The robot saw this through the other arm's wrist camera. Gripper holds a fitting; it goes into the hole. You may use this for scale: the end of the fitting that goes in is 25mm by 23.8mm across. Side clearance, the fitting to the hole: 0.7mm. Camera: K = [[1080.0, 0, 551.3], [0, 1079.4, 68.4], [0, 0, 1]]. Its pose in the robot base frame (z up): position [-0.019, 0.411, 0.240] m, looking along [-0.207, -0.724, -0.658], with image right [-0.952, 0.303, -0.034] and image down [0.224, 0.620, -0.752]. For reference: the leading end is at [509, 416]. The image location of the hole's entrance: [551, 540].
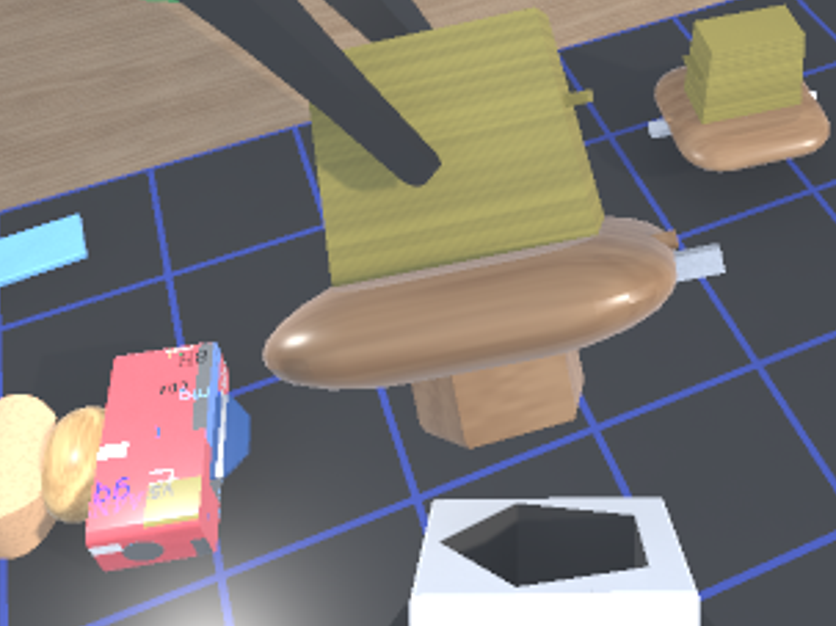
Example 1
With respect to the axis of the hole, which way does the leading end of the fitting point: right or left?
right
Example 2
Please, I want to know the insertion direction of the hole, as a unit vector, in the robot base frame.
[0.23, 0.65, -0.72]
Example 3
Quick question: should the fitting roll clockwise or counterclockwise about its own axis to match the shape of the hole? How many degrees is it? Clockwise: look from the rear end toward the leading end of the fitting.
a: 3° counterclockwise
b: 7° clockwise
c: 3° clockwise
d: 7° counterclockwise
d
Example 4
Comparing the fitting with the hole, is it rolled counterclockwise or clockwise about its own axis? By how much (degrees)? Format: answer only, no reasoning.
clockwise, 7°
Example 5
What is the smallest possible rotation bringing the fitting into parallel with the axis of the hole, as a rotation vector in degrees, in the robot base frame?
[-2, -8, -8]
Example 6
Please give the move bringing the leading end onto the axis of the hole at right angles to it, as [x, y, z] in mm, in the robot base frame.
[-1.9, 15.1, 13.0]
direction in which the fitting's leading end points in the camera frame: [0.21, 0.98, -0.03]
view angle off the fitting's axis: 75°
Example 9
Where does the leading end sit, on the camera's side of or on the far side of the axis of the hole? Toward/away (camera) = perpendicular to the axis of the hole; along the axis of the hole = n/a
far side
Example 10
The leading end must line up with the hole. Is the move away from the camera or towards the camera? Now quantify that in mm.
towards, 19 mm
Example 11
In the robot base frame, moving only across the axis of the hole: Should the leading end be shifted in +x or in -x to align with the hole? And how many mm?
-x, 2 mm
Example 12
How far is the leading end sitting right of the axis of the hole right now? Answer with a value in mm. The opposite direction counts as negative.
-6
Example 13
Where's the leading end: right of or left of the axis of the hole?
left
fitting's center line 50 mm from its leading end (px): [438, 74]
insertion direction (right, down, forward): [0.00, 1.00, -0.04]
